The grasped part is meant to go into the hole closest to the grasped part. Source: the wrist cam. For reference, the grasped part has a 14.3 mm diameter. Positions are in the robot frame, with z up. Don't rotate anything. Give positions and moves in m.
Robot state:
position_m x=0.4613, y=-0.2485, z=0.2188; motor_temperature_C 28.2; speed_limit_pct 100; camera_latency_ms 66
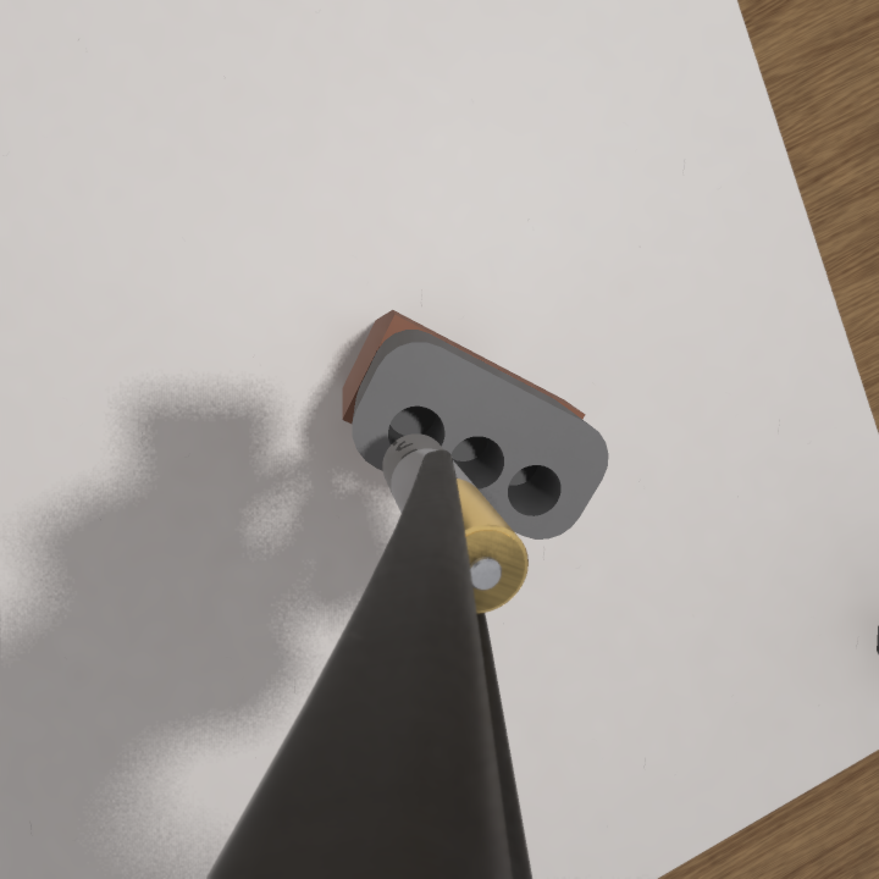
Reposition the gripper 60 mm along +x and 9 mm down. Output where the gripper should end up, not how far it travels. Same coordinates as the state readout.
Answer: x=0.5213, y=-0.2485, z=0.2098
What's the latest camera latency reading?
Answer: 66 ms
